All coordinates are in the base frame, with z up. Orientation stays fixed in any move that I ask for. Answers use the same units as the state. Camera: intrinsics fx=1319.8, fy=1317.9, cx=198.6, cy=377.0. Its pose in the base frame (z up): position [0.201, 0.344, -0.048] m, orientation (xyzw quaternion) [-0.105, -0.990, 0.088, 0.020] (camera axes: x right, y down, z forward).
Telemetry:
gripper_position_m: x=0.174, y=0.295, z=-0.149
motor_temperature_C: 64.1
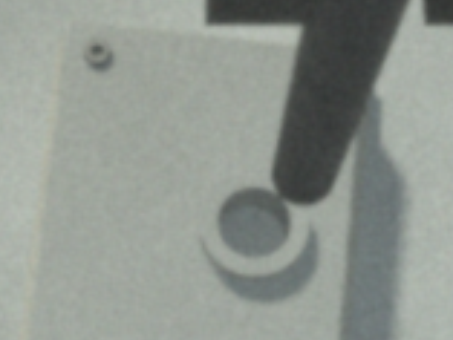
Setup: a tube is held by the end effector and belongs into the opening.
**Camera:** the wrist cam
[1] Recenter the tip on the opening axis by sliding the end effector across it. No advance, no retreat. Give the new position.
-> x=0.179, y=0.294, z=-0.149
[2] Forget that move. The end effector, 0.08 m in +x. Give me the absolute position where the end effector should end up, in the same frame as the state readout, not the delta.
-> x=0.254, y=0.295, z=-0.149
